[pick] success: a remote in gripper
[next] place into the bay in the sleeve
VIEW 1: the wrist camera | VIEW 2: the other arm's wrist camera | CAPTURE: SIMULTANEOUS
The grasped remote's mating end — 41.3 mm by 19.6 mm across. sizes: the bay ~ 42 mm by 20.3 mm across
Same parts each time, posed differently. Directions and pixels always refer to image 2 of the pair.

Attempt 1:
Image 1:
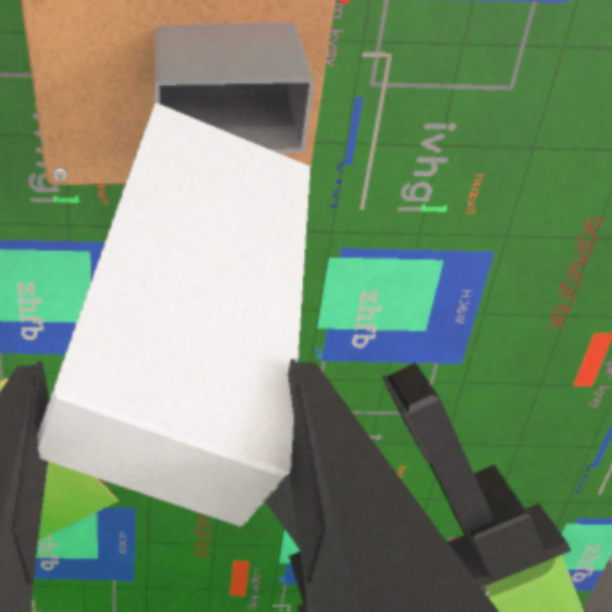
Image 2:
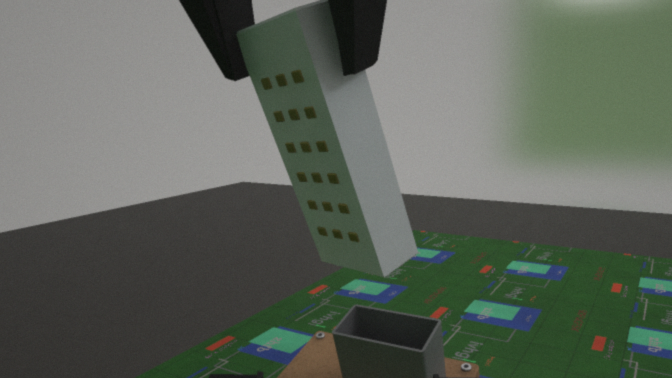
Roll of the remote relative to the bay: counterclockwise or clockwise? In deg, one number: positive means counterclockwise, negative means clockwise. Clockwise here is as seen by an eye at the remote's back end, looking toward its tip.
-20.0
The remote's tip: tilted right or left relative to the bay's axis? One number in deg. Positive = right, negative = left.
8.7
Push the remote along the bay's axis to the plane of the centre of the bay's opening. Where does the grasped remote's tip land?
(378, 319)

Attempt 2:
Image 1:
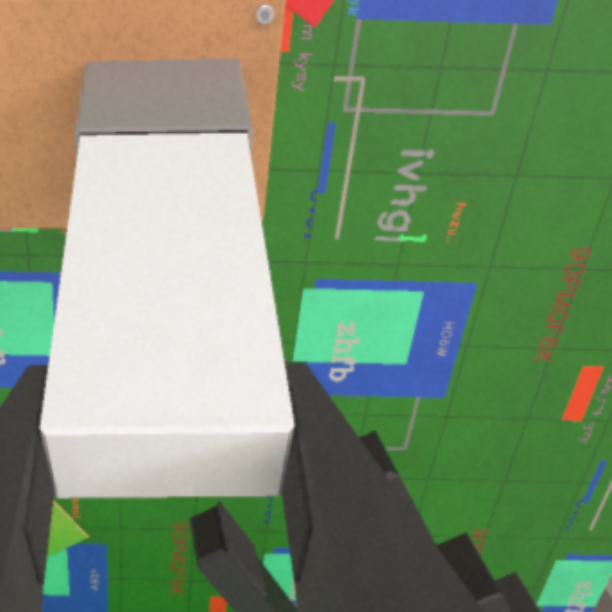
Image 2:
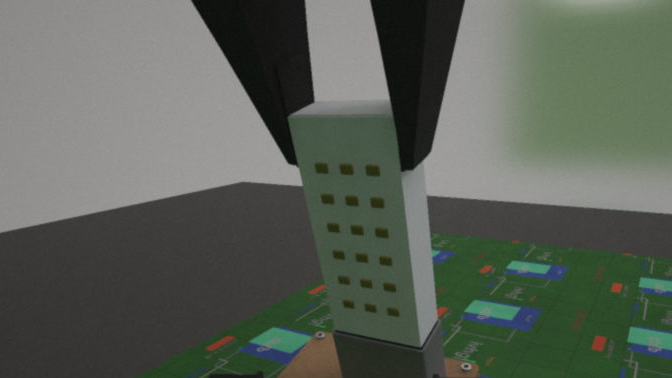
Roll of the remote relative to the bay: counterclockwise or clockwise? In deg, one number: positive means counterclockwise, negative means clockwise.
0.0
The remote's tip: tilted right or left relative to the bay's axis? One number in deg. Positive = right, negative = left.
0.0
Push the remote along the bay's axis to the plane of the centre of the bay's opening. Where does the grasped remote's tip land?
(386, 326)

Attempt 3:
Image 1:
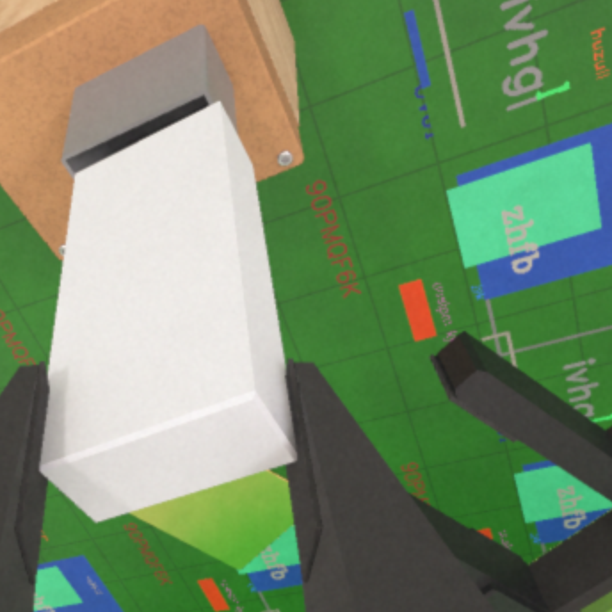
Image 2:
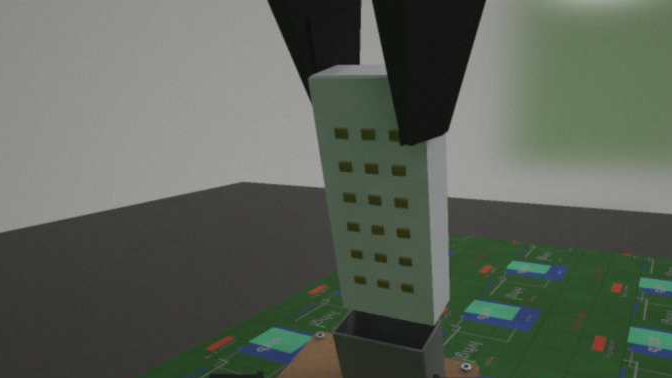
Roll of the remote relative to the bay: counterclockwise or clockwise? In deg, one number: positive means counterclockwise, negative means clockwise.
1.1
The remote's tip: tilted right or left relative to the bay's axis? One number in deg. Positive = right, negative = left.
-2.4
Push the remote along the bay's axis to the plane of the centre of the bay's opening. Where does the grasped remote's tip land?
(399, 325)

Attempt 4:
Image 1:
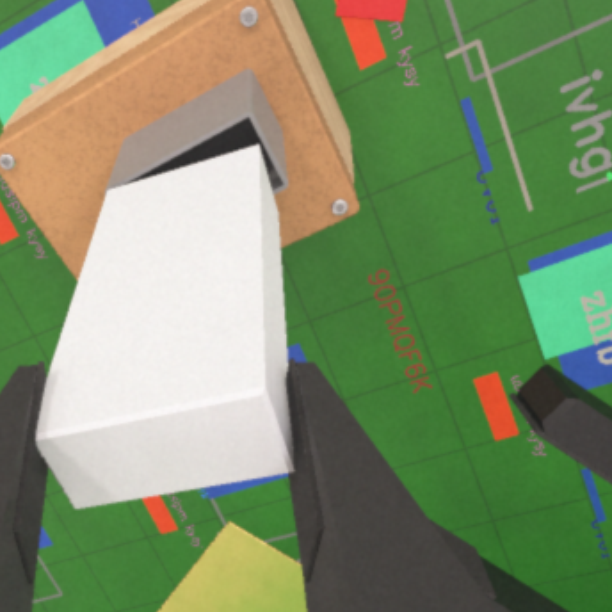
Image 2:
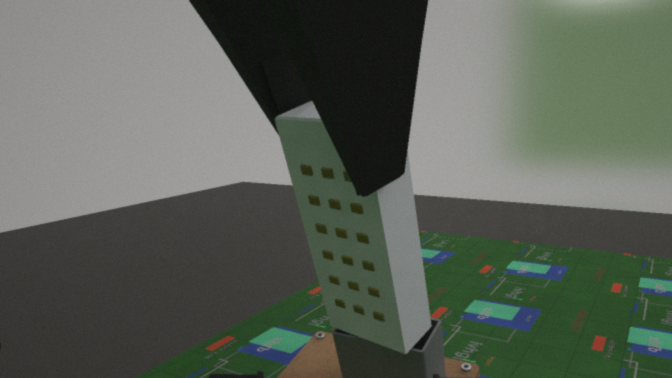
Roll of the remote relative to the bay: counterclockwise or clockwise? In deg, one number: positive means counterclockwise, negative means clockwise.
-11.2
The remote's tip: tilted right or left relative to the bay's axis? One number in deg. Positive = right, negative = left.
1.8
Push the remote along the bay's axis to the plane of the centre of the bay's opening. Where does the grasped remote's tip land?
(380, 328)

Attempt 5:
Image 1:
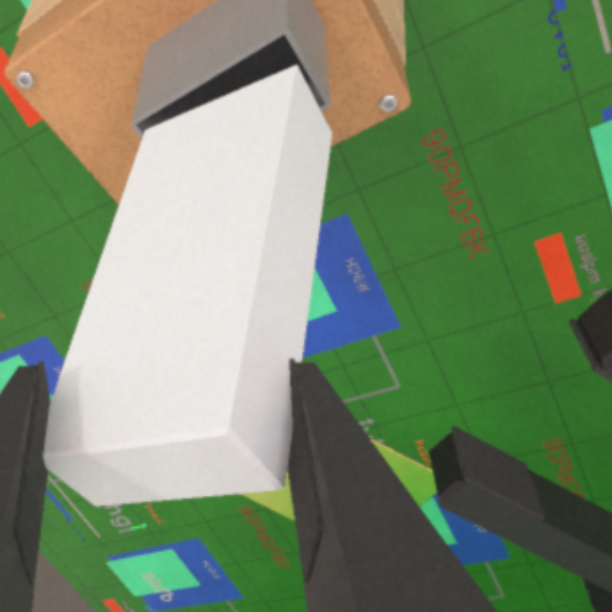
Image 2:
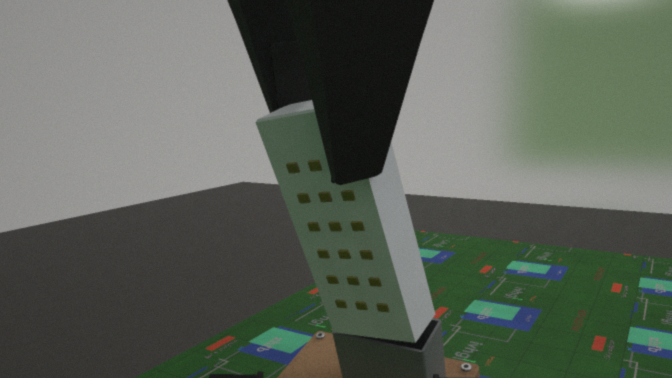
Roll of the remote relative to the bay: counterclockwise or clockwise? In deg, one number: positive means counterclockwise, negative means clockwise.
-3.3
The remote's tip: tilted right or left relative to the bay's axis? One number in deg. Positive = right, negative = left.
7.1
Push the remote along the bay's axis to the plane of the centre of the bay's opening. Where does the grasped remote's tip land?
(384, 330)

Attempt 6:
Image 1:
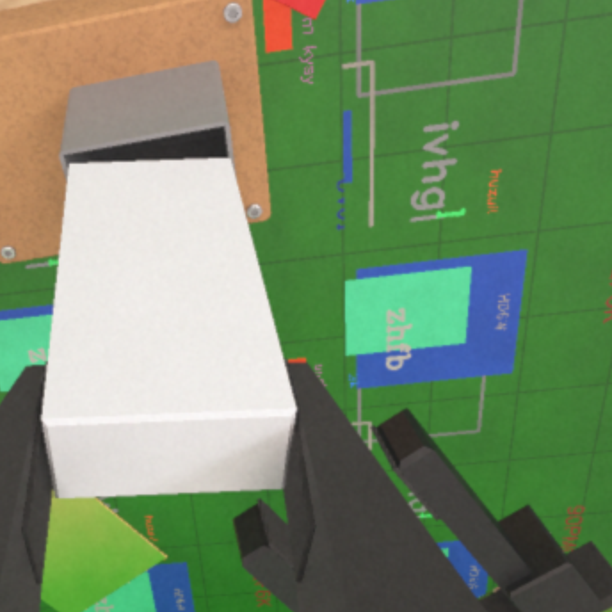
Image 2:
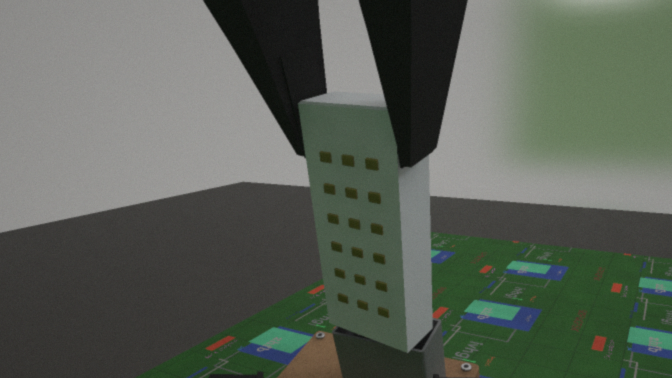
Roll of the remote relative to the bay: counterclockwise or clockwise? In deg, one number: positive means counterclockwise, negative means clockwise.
-9.5
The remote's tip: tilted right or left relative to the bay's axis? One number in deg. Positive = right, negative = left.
-3.7
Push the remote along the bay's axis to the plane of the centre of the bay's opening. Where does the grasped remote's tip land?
(380, 331)
